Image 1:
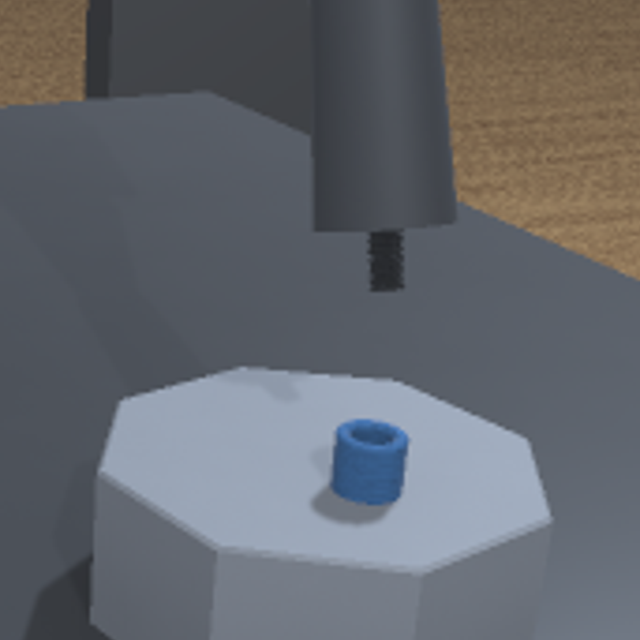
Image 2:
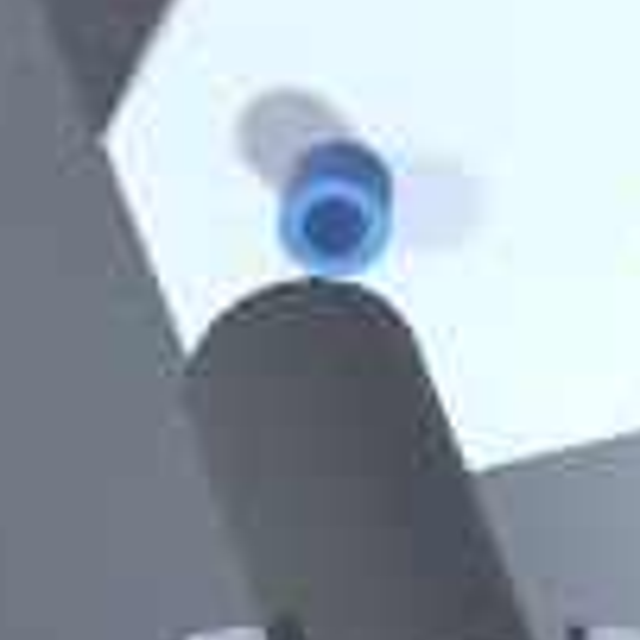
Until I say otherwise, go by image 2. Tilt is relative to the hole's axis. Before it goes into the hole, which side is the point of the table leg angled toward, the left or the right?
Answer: It's angled toward the left.
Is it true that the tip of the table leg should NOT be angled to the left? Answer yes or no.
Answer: yes
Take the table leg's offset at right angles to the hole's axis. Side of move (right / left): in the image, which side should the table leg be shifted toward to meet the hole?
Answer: Right
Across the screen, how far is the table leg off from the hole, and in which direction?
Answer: 2.9 mm to the left
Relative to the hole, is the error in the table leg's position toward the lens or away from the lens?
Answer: Toward the lens
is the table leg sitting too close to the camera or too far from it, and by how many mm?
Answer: too close to the camera, 1.4 mm
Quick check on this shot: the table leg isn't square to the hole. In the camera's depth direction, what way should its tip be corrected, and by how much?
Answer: Toward the camera, 4°
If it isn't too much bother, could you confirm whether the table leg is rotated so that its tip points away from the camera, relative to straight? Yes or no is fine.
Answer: Yes
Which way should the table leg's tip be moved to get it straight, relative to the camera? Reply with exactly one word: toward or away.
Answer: toward
